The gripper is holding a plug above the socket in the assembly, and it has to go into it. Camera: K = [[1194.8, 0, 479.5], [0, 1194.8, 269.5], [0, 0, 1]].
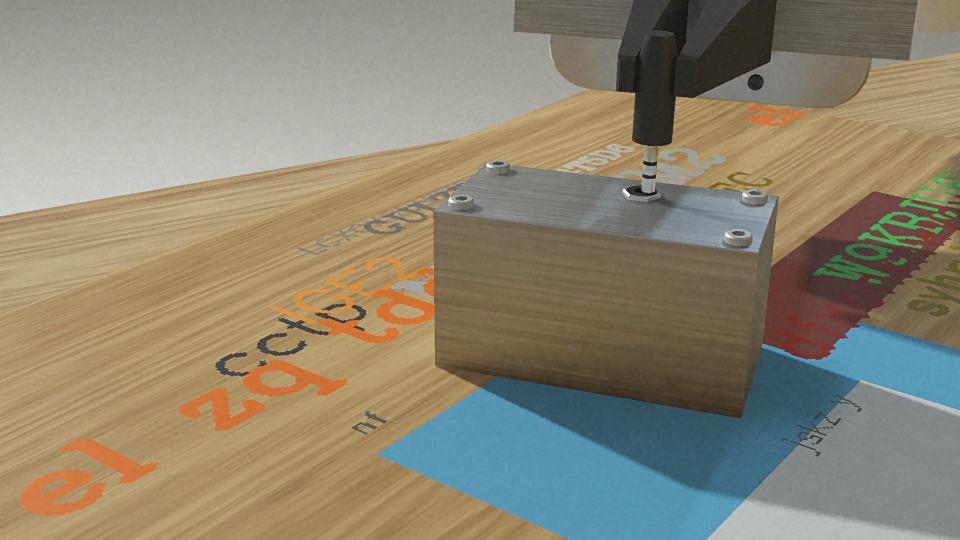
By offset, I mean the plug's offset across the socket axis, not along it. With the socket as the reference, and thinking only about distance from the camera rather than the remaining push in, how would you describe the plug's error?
Closer to the camera than the target
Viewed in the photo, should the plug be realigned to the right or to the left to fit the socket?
Left
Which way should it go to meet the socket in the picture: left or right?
Left
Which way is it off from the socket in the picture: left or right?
Right
